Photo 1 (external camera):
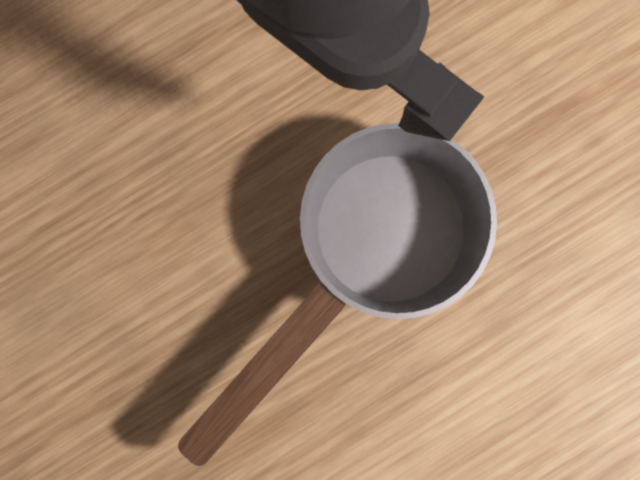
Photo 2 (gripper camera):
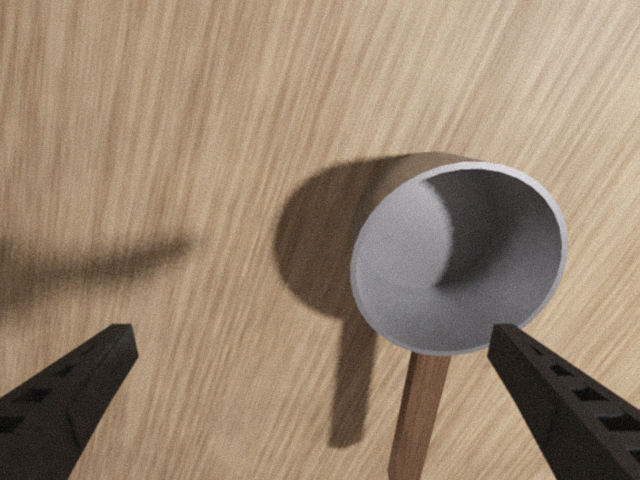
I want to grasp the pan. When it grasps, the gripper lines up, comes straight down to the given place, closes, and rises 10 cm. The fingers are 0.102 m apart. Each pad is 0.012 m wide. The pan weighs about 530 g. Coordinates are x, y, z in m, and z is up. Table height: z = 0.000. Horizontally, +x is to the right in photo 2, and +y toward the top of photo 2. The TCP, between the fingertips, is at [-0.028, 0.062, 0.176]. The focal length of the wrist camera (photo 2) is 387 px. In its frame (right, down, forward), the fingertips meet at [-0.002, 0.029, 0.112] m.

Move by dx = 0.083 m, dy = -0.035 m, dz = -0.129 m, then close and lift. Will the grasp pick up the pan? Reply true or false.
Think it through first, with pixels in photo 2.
Open fingertips: [366, 255] and [526, 256]
Their height above the table: 0.047 m
Way in: a finger hits the pan at [553, 282].
Answer: false

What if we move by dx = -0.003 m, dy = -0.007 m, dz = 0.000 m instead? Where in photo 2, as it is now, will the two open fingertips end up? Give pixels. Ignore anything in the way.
[131, 360] and [476, 360]

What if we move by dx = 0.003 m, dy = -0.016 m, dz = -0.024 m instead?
[181, 333] and [463, 333]

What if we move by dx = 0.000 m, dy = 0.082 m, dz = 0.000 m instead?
[61, 11] and [557, 17]
